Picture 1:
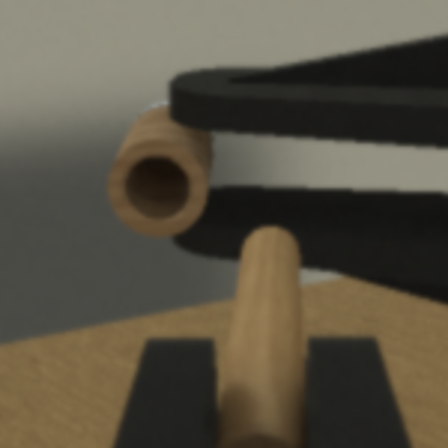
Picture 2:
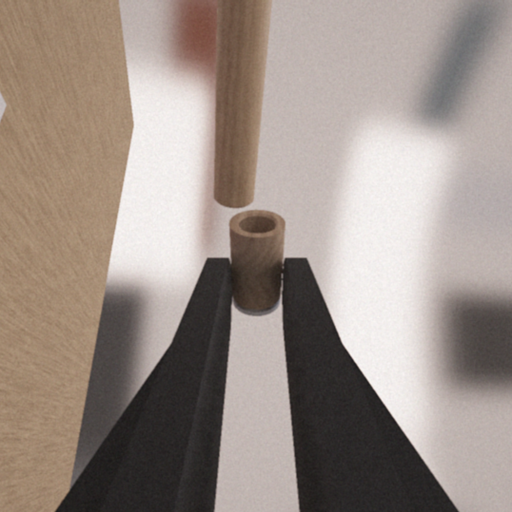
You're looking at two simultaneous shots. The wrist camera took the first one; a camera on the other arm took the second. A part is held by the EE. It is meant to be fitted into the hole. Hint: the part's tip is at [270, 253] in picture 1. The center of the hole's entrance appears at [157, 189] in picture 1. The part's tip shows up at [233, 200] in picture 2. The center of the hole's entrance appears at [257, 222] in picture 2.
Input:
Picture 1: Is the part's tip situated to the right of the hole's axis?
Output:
Yes

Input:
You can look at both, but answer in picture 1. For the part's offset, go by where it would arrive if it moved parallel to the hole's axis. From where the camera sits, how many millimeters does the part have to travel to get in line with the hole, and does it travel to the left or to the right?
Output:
15.5 mm, to the left

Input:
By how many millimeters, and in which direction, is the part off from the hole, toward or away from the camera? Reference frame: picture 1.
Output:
2.2 mm away from the camera

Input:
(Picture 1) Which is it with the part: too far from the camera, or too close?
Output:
Too far from the camera, 2.2 mm.

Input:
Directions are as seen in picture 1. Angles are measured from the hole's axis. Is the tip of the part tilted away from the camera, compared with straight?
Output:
Yes

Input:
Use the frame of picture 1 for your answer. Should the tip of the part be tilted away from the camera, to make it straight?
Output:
No

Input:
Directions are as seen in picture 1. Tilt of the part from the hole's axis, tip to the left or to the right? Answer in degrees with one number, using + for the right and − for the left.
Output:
1.7

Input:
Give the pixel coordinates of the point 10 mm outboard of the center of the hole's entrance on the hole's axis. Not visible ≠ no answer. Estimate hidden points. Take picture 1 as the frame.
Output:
[150, 211]

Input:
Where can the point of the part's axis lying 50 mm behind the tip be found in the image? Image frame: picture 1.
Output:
[262, 408]

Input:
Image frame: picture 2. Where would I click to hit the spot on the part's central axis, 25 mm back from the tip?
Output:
[243, 30]

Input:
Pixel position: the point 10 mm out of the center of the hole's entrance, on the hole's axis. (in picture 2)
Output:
[257, 181]

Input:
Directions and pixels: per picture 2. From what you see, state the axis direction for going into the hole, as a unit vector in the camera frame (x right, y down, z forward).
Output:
[-0.01, 0.80, 0.61]

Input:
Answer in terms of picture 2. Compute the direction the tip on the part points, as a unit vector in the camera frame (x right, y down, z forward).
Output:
[-0.09, 0.80, 0.59]

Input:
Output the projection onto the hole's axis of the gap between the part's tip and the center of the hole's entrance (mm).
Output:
12.7 mm

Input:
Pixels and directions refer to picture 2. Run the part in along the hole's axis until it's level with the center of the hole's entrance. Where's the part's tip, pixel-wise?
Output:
[235, 259]

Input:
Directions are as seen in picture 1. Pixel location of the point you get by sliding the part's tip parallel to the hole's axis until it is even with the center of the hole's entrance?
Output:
[270, 222]
